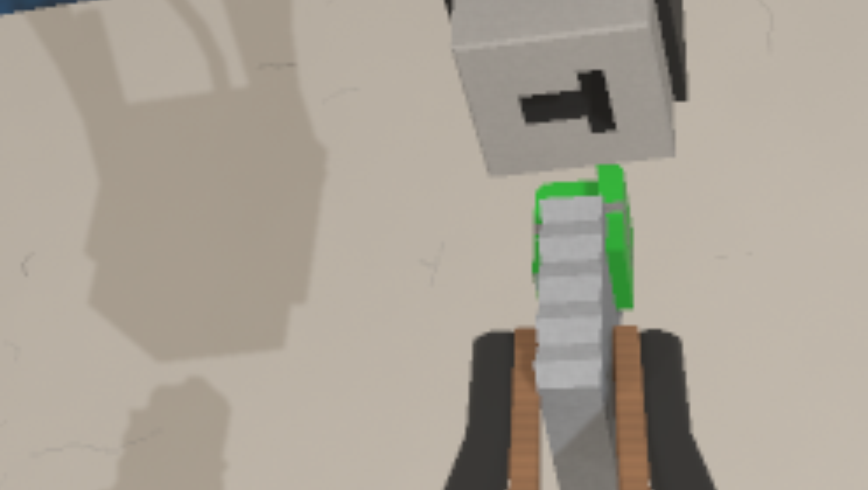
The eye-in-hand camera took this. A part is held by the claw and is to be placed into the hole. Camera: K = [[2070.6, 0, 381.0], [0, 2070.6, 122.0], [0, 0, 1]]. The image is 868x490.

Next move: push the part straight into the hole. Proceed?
Not yet. Roll the part 2.6° counterclockwise, as seen from its rear end. Shift the part 2 mm left and 1 mm towards the camera. Then guide it straight in.

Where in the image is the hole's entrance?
(565, 105)

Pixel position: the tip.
(582, 192)

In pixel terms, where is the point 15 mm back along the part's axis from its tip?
(581, 311)

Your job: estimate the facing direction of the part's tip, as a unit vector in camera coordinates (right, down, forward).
[0.08, -0.72, 0.69]

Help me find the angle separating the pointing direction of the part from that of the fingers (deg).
23.8

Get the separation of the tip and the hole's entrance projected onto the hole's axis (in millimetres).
11

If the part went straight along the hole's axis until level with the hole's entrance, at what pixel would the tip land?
(582, 113)
